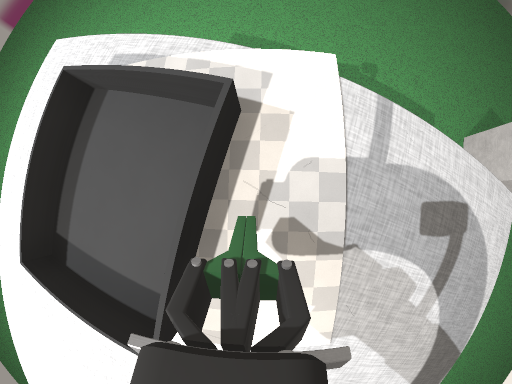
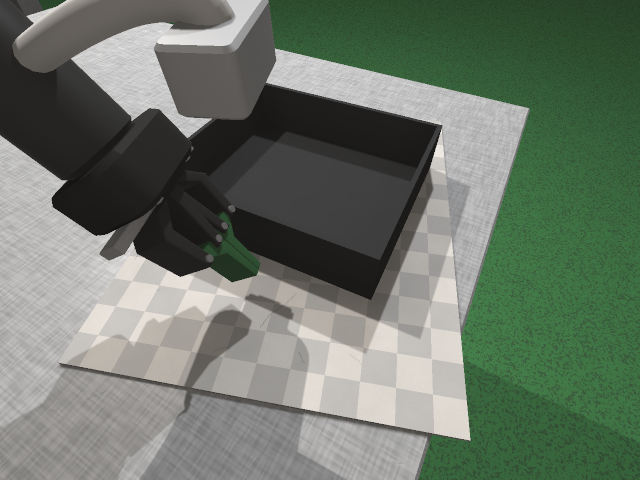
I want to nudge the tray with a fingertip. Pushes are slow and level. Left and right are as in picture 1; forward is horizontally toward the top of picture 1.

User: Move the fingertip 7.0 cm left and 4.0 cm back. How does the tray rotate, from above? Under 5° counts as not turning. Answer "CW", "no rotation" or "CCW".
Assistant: CW
